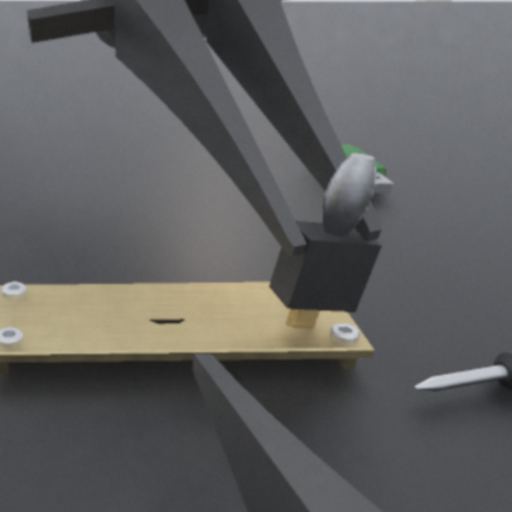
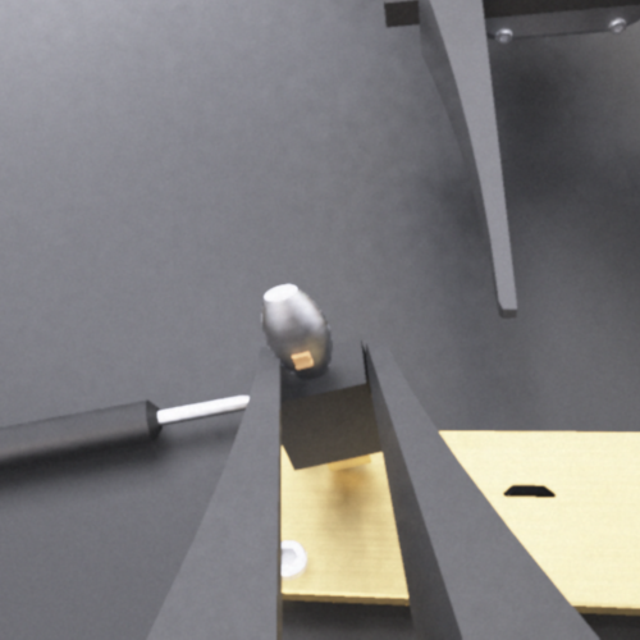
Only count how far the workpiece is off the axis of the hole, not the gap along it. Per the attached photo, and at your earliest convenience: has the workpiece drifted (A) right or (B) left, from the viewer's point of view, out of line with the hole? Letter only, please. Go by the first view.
A
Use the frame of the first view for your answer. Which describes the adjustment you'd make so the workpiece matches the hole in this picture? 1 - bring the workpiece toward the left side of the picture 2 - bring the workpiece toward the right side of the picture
1
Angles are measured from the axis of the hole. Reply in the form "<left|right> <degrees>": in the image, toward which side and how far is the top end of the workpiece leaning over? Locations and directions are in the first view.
right 9
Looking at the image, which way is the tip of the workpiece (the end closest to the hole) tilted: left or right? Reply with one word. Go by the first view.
left
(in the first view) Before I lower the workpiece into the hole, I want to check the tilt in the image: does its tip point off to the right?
No
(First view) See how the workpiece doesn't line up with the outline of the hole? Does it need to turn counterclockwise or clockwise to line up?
clockwise
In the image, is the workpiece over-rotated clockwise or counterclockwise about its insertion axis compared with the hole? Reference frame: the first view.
counterclockwise
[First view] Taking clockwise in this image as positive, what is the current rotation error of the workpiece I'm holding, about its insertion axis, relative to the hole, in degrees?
-9°
